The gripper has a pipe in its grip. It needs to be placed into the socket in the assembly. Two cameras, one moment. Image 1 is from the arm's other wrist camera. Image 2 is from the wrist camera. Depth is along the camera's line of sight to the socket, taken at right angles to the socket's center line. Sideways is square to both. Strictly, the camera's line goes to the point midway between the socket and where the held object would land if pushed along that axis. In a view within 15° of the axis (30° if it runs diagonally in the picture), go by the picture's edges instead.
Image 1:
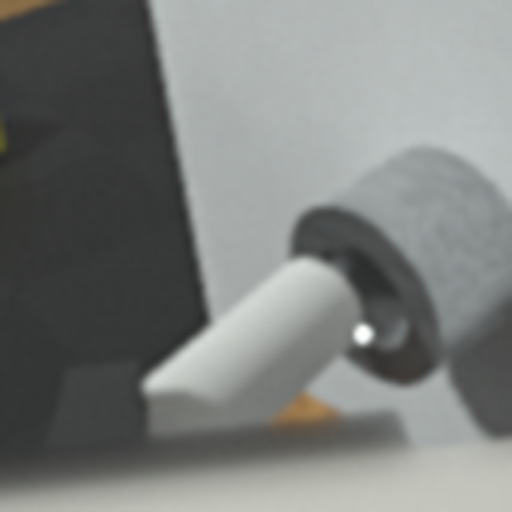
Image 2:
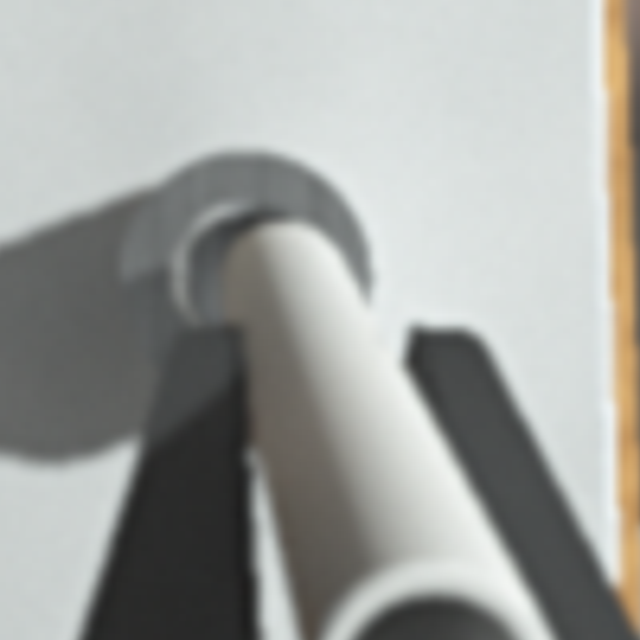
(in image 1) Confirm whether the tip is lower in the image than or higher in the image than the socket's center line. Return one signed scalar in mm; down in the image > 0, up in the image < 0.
-1.7

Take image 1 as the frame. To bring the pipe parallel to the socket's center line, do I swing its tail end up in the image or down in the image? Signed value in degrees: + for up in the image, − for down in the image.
5

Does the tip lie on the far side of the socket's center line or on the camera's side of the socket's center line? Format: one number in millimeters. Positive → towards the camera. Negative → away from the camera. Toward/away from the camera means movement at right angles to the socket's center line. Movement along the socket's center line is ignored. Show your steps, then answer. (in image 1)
Tip at (318, 304), socket at (361, 296)
Gap along the axis ≈ 6.3 mm
Pushed straight in, it lands at (362, 274)
Its miss has a component of 13.2 px towards the camera
Scale that way ≈ 5.71 px/mm
Offset = 13.2 / 5.71 = 2.3 mm
Final answer: 2.3

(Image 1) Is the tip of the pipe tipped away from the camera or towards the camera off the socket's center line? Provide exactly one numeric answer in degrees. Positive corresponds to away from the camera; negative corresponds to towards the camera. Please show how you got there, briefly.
If it were straight, the pipe would be seen about 57° from end-on
It's seen about 45° from end-on
Its tail end leans 57 - 45 = 12° towards the camera, so its tip points away from the camera
Final answer: 12

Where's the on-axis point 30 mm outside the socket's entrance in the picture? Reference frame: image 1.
(136, 453)

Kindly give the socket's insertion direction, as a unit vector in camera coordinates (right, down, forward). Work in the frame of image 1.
[0.77, -0.35, 0.53]

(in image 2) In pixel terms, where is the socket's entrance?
(246, 275)

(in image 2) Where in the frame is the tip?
(282, 285)

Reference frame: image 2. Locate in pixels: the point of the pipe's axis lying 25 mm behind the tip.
(318, 379)

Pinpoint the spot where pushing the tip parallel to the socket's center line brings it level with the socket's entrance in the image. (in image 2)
(281, 283)
